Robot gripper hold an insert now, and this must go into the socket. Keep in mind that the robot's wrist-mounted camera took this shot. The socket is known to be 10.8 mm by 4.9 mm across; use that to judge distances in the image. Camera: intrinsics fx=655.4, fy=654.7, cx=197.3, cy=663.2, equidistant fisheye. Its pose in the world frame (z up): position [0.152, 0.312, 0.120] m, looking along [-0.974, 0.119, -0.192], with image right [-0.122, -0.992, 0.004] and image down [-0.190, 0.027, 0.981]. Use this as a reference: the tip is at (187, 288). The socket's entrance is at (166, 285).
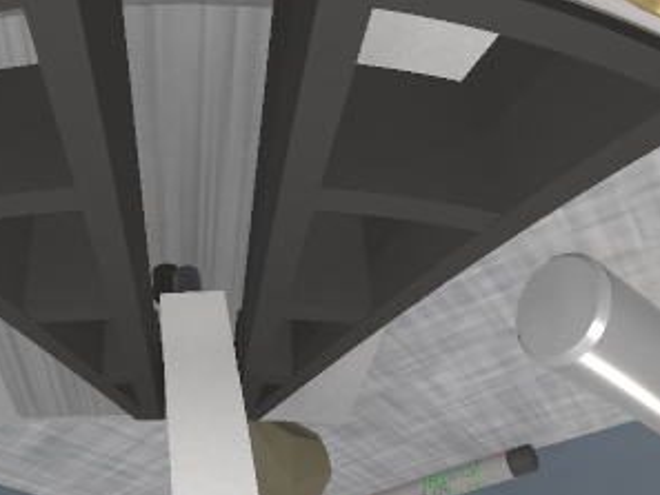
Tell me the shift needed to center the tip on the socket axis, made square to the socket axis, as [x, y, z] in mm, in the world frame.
[-1.6, 3.7, 0.0]

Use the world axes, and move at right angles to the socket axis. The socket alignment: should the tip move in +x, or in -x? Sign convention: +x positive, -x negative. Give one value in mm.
-1.6

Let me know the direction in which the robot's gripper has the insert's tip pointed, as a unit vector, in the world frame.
[-0.20, 0.09, -0.98]

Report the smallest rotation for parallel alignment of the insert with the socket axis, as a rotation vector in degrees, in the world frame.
[-5, -12, 0]

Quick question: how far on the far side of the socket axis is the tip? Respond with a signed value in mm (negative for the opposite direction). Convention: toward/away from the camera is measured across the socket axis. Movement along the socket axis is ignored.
-2.1

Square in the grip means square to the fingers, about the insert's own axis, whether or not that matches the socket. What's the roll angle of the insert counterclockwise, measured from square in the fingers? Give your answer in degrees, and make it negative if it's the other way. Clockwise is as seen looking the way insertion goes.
0

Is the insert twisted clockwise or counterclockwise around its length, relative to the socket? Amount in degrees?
Counterclockwise, 1 deg

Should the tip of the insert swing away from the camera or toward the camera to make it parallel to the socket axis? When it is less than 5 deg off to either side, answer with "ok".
Toward

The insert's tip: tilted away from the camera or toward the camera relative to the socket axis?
Away

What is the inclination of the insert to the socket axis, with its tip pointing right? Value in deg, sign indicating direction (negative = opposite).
-3

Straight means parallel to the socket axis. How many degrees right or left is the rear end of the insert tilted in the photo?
3° right.

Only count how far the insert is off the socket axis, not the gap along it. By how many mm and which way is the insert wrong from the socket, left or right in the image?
3.4 mm right

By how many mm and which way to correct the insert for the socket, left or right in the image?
3.4 mm left
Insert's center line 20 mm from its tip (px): (195, 364)
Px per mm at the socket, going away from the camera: 3.9
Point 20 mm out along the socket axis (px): (164, 376)
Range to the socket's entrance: 11.6 cm
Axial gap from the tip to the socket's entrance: 2.9 mm
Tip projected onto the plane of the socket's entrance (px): (187, 276)
